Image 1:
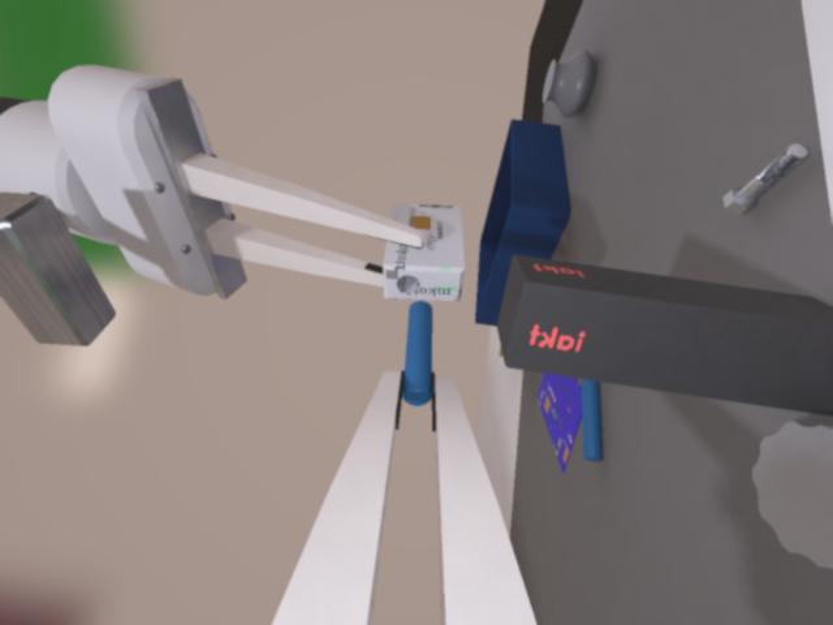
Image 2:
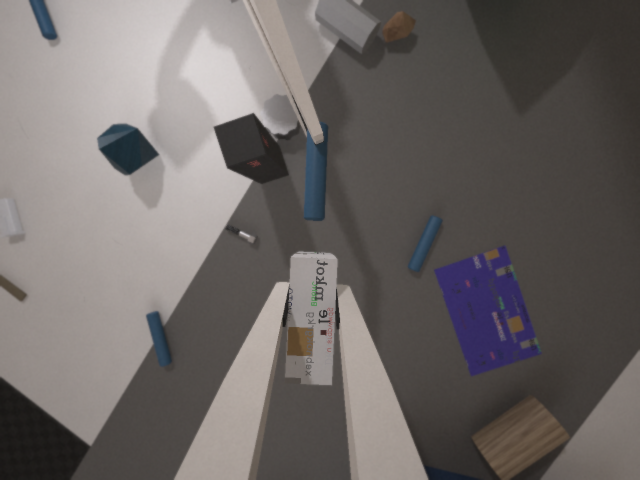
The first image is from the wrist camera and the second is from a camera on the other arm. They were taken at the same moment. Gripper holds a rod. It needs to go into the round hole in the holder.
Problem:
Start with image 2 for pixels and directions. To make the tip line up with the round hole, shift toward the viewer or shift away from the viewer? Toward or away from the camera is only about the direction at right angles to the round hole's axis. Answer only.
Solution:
toward
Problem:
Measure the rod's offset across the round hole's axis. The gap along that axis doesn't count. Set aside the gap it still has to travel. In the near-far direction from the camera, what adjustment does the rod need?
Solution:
Move it nearer the camera.
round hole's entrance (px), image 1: (408, 284)
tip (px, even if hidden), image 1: (420, 308)
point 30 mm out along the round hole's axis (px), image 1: (403, 338)
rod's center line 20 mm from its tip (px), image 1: (419, 347)
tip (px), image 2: (314, 220)
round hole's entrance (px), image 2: (313, 253)
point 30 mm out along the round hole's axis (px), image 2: (316, 181)
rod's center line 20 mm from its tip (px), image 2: (315, 174)
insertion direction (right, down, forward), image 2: [-0.05, 1.00, -0.01]
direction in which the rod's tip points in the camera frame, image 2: [-0.04, 1.00, -0.01]
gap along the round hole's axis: 14.3 mm
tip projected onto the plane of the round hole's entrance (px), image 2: (312, 253)
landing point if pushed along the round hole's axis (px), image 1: (422, 284)
